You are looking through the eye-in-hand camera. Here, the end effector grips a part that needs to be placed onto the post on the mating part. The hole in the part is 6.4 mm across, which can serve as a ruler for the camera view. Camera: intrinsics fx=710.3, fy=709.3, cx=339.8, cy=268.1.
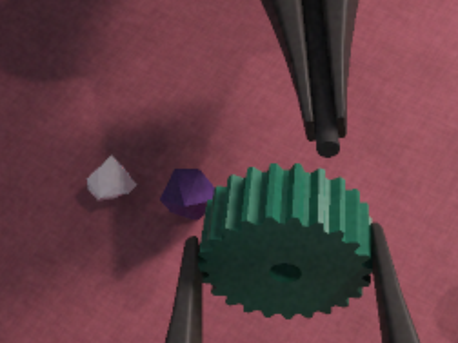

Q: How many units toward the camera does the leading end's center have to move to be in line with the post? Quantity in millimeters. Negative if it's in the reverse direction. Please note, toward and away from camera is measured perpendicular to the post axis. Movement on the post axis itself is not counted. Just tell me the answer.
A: -6.3

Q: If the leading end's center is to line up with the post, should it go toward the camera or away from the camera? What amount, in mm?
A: Away, 6.3 mm

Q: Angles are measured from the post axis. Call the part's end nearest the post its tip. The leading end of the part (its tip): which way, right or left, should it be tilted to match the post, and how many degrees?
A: Left, 6°

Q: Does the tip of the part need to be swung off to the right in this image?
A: No.
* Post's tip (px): [328, 149]
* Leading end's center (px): [288, 221]
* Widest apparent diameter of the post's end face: 23 px
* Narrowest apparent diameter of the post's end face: 16 px
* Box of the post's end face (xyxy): [316, 141, 340, 157]
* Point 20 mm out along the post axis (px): [336, 217]
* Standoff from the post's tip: 24.8 mm
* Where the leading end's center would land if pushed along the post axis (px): [282, 134]
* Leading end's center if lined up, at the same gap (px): [338, 235]
